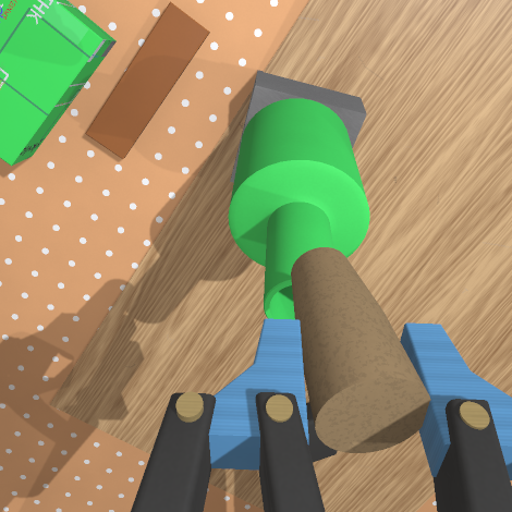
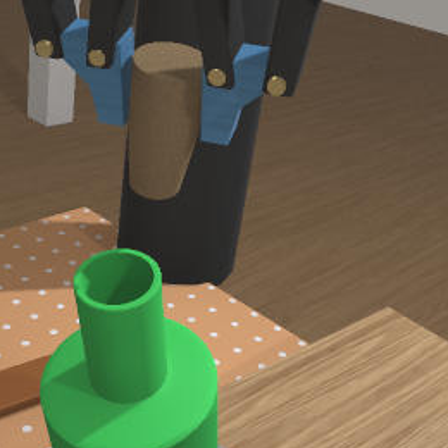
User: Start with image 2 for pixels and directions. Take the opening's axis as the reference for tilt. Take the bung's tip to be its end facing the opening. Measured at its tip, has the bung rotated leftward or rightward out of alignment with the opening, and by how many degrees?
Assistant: Leftward, 10°

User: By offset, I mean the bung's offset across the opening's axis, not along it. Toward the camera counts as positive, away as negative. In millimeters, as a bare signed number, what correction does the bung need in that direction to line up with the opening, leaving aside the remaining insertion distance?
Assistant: 25.0

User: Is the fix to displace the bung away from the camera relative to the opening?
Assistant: No

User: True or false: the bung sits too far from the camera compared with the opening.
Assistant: True

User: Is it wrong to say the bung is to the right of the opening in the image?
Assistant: No

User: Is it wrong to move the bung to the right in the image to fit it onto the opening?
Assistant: Yes
